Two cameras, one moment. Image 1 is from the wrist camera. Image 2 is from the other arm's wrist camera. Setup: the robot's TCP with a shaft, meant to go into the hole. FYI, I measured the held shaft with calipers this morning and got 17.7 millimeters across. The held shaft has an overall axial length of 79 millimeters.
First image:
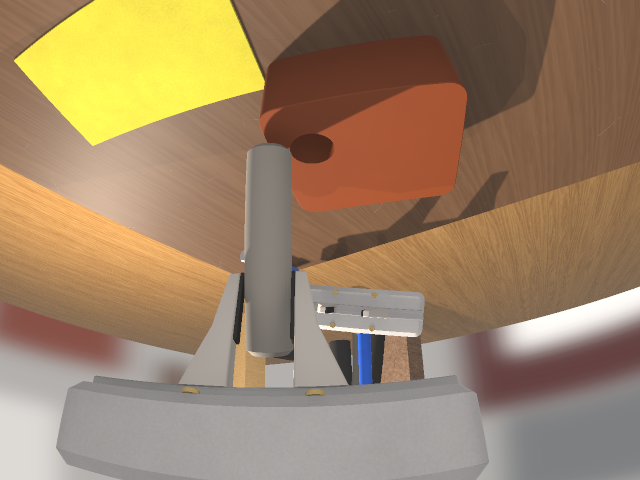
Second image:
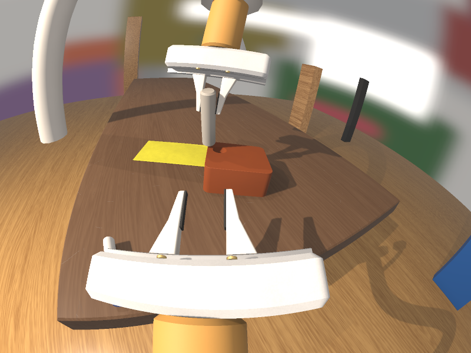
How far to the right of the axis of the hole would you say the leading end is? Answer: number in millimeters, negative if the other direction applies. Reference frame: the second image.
-15.4
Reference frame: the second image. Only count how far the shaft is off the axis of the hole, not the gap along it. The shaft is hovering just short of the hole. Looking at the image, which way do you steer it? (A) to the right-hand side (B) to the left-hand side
A
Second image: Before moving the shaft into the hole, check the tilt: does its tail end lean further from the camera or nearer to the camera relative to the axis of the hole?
nearer
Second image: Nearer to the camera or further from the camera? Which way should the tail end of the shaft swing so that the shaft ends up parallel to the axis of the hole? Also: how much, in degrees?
18.6° further
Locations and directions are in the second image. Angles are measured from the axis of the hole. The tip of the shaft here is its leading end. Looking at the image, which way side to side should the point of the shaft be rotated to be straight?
Left
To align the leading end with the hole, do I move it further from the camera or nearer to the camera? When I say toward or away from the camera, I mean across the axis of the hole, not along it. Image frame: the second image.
nearer
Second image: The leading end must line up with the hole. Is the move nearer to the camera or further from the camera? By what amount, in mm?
9.1 mm nearer
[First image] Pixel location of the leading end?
[269, 149]
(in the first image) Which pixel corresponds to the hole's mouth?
[312, 149]
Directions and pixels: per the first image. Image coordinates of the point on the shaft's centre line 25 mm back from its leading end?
[268, 210]
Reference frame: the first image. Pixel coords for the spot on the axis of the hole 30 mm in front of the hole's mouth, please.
[313, 209]
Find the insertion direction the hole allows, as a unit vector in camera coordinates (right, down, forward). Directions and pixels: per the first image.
[-0.03, -0.89, 0.45]
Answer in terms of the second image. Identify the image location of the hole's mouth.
[219, 149]
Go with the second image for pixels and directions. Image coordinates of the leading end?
[208, 143]
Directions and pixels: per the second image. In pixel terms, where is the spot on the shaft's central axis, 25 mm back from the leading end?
[208, 128]
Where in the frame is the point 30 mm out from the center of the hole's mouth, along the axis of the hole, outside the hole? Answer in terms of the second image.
[222, 128]
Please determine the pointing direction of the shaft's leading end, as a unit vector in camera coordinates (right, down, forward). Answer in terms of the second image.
[-0.08, 0.62, 0.78]
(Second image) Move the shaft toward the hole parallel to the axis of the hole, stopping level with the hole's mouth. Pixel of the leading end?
[208, 145]
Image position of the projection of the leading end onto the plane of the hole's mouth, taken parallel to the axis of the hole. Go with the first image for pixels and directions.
[269, 141]
